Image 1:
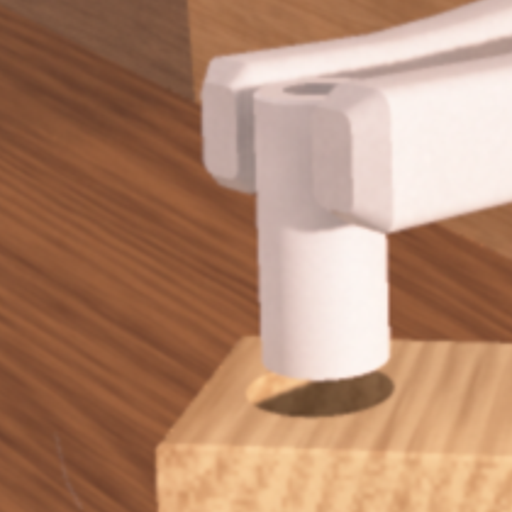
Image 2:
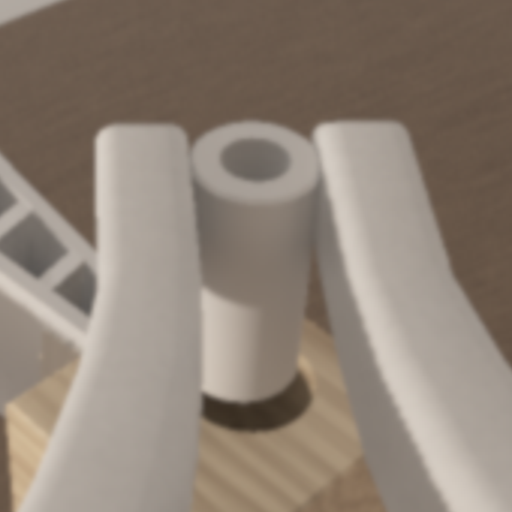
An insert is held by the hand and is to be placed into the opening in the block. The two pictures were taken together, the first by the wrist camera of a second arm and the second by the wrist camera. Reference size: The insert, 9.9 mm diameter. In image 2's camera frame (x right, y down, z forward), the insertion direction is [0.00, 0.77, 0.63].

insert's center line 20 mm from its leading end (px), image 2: (254, 172)
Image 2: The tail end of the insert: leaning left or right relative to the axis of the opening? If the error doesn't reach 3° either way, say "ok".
ok
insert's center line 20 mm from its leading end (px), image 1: (317, 104)
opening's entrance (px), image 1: (320, 389)
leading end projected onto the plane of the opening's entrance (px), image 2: (237, 380)
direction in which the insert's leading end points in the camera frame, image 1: [0.03, 1.00, 0.06]
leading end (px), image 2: (239, 357)
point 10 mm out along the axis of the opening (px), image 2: (254, 296)
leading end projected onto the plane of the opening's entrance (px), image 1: (326, 392)
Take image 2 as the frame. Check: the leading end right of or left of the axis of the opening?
left
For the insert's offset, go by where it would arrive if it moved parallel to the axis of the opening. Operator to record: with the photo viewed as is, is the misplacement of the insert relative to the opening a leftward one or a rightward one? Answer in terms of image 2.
Leftward
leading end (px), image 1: (325, 357)
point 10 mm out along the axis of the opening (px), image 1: (316, 264)
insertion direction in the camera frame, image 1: [0.03, 1.00, 0.06]
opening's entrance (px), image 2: (247, 380)
